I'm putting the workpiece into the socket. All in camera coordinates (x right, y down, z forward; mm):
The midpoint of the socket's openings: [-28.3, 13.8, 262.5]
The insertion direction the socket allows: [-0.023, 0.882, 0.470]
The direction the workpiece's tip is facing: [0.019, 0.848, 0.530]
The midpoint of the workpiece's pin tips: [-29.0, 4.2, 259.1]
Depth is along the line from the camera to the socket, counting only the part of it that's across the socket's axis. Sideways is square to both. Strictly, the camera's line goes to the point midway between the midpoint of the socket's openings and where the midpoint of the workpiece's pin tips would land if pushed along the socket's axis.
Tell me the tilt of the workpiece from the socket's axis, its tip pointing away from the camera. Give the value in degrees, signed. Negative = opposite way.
+3.7

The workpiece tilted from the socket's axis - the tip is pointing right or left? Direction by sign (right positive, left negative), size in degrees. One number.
+2.8

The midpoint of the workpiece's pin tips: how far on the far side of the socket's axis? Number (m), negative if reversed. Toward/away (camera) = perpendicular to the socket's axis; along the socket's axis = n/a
+0.0016

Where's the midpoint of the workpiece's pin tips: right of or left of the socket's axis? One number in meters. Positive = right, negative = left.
-0.0007
